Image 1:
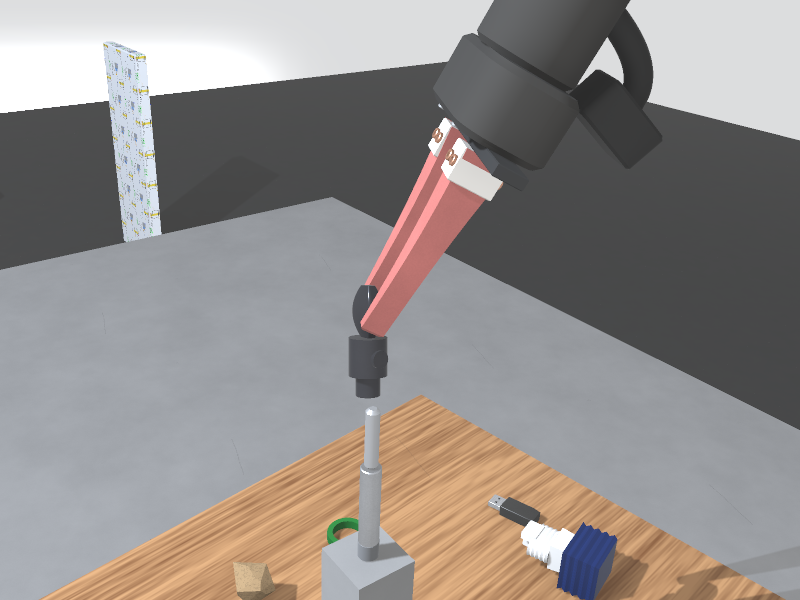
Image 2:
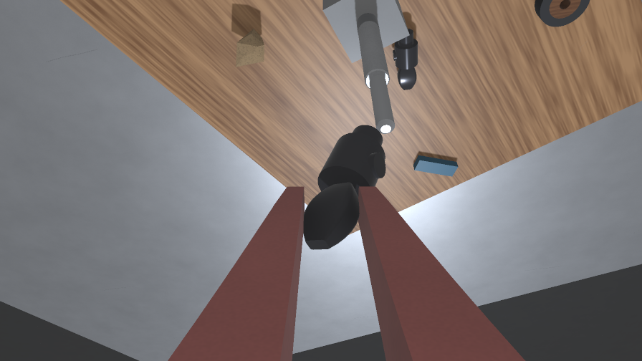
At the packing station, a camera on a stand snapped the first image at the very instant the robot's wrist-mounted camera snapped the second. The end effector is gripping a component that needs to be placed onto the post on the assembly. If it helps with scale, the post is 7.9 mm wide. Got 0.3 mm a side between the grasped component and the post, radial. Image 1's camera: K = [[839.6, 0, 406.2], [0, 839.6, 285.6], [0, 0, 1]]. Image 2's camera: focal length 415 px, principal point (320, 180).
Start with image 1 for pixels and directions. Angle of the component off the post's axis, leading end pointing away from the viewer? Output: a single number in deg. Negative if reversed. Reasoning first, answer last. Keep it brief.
If it were straight, the component would be seen about 57° from end-on
It's seen about 77° from end-on
Its tail end leans 77 - 57 = 20° away from the viewer, so its leading end points toward the viewer
Final answer: -20
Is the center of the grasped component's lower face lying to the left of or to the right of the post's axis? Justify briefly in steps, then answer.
Leading end at (367, 395), post at (373, 408)
Gap along the axis ≈ 3.0 mm
Pushed straight on, it lands at (367, 400)
Its miss has a component of 5.6 px to the left
Scale that way ≈ 1.9 px/mm
Offset = 5.6 / 1.9 = 2.9 mm
Final answer: left
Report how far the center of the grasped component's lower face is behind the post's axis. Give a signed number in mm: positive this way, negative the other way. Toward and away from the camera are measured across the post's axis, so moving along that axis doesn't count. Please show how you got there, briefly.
Image 1: leading end at (367, 395), post at (373, 408)
Image 2: leading end at (367, 137), post at (385, 129)
Let g be the gap along the axis, d the offset away from image 1's camera, and s the offset to the right in image 1
s ≈ -3.0 mm
In image 1 it looks 6.6 mm out along the axis: 0.83 g + 0.56 d = 6.6
In image 2 it looks -8.0 mm across the axis (right is positive): -0.93 d + 0.36 s = -8.0
Solving: g = 2.9 mm, d = 7.4 mm
Final answer: 7.4
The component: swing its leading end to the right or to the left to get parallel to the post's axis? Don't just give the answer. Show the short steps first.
Leading end at (367, 395)
50 mm back along its center line: (367, 301)
If it were straight, that would be at (370, 311)
The difference has a component of 3.1 px to the left
At about 1.95 px/mm, that's 3.1 / 1.95 = 1.6 mm
Its tail end leans asin(1.6 / 50) = 2° that way, so its leading end points to the right
Final answer: left
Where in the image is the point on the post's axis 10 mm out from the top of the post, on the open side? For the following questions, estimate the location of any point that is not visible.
(373, 392)
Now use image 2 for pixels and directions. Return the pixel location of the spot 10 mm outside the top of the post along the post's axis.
(388, 144)
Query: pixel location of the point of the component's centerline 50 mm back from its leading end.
(326, 225)
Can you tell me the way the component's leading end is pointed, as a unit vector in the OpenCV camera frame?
[0.35, -0.66, 0.67]
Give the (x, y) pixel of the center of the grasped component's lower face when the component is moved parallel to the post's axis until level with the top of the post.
(367, 133)
